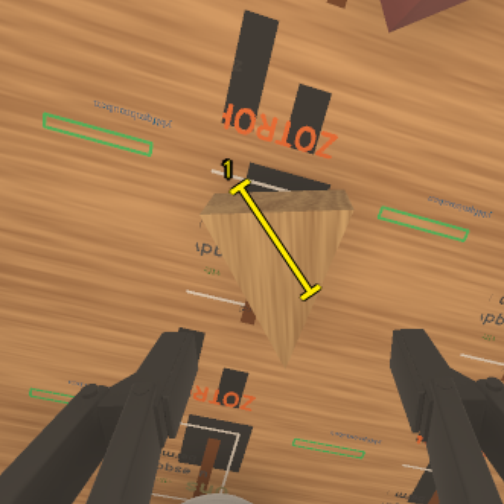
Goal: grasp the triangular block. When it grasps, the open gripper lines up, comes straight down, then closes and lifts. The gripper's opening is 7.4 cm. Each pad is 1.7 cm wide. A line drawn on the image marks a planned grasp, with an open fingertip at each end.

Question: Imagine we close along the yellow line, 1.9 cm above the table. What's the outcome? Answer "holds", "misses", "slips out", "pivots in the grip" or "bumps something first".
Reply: bumps something first
